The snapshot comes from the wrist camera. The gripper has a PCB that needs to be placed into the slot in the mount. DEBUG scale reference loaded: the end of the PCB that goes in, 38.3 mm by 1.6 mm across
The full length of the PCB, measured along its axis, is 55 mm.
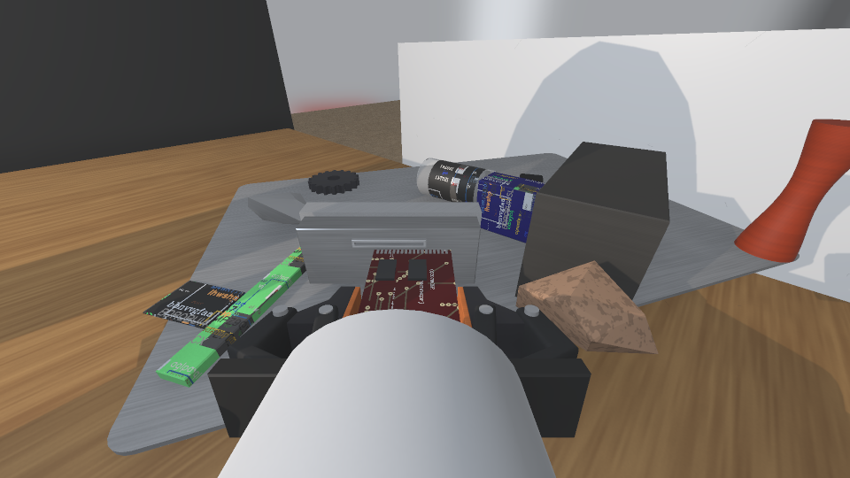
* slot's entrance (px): (389, 244)
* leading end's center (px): (412, 250)
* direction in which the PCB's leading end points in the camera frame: [0.00, -0.53, 0.85]
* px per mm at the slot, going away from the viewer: 1.5
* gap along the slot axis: 17 mm
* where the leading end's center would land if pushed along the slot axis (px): (413, 233)
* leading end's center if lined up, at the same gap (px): (385, 261)

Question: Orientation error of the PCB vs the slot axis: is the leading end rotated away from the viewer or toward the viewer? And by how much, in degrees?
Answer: 0°

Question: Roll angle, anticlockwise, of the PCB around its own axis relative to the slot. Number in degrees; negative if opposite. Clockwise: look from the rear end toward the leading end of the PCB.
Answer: 0

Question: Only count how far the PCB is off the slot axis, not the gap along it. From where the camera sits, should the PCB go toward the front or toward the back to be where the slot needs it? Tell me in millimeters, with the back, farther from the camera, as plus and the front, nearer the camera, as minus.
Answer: +9 mm

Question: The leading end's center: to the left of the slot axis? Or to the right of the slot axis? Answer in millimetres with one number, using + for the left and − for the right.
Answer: -13

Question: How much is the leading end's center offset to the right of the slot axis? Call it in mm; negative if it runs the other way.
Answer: 13
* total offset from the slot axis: 16 mm
